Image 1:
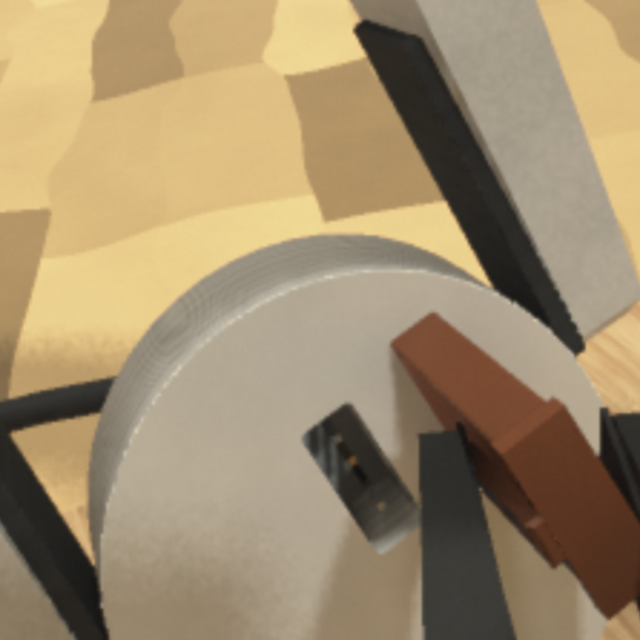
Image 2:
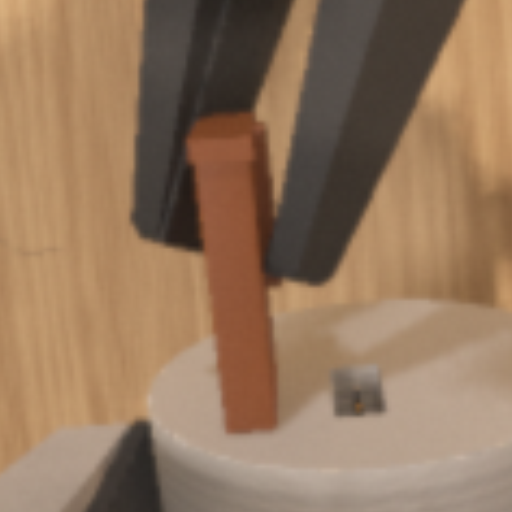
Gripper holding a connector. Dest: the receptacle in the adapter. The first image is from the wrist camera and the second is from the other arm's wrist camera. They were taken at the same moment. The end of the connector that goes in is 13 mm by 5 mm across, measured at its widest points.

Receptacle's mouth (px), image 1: x=364, y=478
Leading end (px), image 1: x=448, y=384
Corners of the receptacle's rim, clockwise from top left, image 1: x=298, y=437, x=349, y=399, x=428, y=519, x=379, y=557
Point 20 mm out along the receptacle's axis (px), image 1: x=437, y=580
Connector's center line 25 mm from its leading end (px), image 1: x=564, y=493
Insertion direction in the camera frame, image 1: [-0.23, -0.02, 0.97]
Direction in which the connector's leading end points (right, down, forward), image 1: [-0.23, -0.02, 0.97]
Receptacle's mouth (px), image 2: x=357, y=389
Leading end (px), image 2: x=253, y=407
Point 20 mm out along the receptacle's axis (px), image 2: x=344, y=205
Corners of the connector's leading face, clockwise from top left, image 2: x=231, y=385, x=278, y=381, x=277, y=431, x=225, y=436
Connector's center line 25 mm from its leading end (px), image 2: x=227, y=165
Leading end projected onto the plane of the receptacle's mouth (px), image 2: x=253, y=408
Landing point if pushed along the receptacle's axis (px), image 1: x=447, y=383

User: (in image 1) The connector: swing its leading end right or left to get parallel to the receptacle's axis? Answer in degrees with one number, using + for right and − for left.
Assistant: 0

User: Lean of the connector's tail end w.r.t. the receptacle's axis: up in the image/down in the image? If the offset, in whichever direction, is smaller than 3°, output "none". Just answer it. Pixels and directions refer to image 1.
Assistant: none

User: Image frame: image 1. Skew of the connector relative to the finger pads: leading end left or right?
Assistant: Left

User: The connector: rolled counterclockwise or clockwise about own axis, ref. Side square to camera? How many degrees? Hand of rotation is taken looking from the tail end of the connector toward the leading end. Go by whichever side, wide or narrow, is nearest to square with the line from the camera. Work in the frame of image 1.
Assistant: Clockwise, 13°

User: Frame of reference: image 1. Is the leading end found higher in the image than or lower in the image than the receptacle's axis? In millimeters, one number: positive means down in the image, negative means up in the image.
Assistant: -7.9

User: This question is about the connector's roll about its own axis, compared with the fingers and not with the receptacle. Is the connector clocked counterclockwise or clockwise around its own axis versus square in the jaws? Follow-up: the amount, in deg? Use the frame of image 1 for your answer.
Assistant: Counterclockwise, 28°

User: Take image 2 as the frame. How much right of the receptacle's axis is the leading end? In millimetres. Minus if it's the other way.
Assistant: -10.7

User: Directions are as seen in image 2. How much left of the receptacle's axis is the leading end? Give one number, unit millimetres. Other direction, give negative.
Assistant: 10.7
